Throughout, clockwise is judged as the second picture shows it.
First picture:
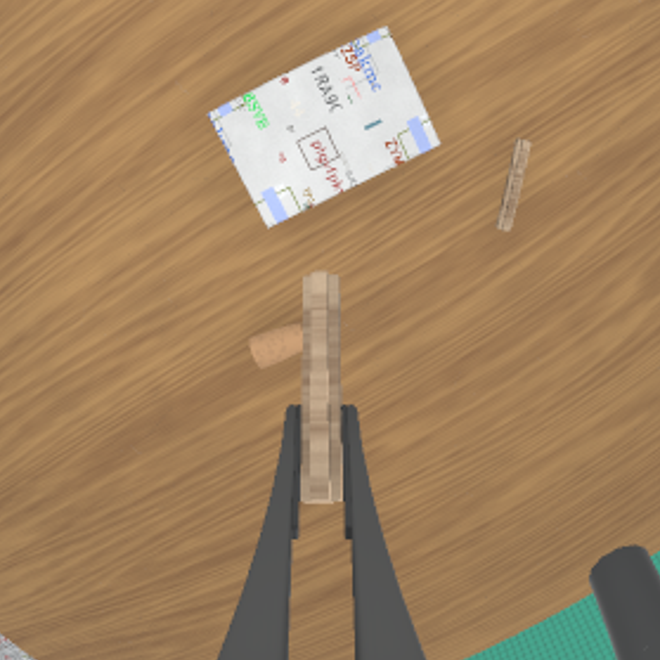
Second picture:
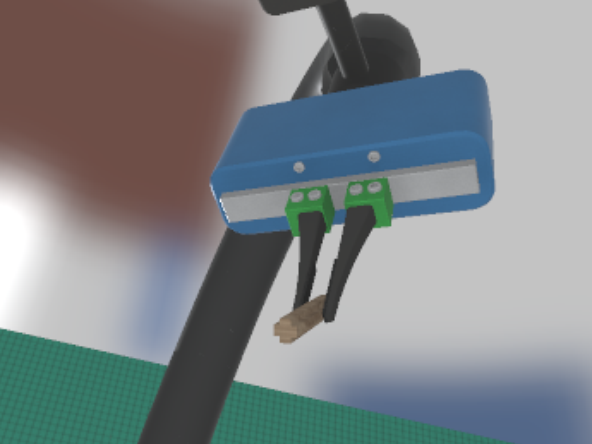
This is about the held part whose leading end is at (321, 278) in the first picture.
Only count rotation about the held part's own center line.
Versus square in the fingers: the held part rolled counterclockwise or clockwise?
Clockwise
